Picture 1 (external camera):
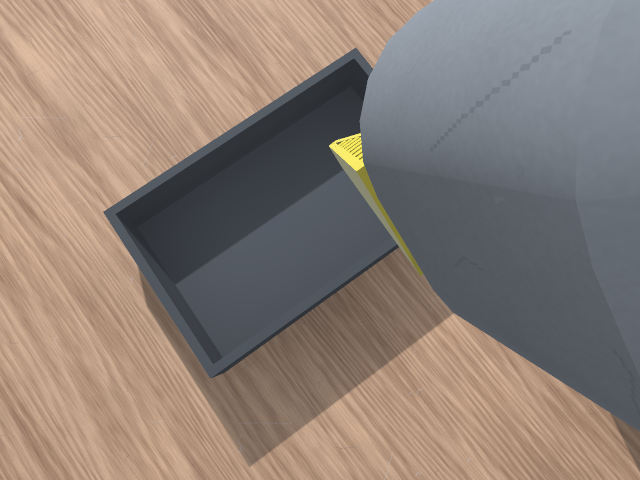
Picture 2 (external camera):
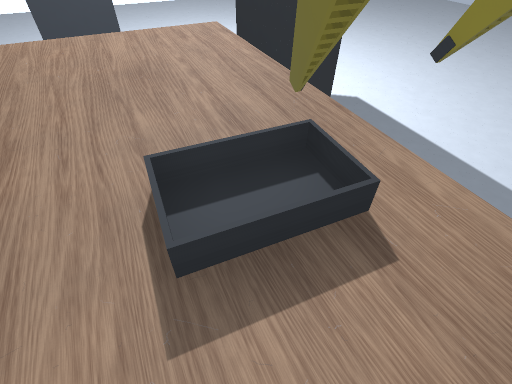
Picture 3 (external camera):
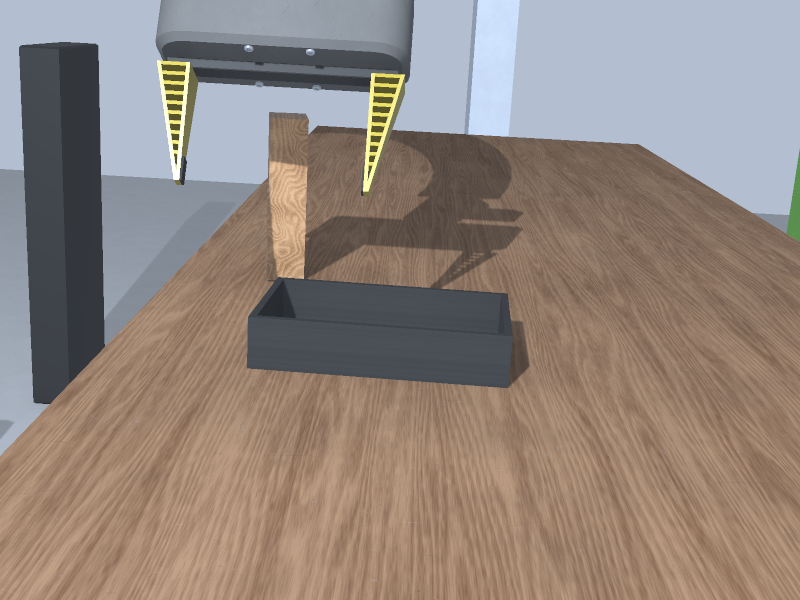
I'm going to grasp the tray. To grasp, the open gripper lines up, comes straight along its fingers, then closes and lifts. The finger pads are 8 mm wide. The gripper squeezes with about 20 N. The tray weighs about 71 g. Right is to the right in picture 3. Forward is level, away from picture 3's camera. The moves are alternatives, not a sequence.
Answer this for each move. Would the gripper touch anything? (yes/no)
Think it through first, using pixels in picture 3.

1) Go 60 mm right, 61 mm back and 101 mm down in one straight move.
Path of the gripper's tip: [271, 188] to [367, 404]
Height above the table: 87 mm to -14 mm
After 101 mm, a finger hits the tray at [249, 343].
Answer: yes

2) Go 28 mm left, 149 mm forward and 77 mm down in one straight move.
Path of the gripper's tip: [271, 188] to [254, 260]
Height above the table: 87 mm to 10 mm
After 75 mm, the body of the gripper hits the tall wooden block at [270, 118].
Answer: yes

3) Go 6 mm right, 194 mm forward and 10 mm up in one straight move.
Path of the gripper's tip: [271, 188] to [312, 131]
Height above the table: 87 mm to 97 mm
Nothing is in the way.
Answer: no

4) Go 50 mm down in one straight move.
Path of the gripper's tip: [271, 188] to [269, 275]
Height above the table: 87 mm to 37 mm
Nothing is in the way.
Answer: no

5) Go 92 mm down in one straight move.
Path of the gripper's tip: [271, 188] to [268, 345]
Height above the table: 87 mm to -5 mm
After 83 mm, a finger hits the tray at [360, 337].
Answer: yes
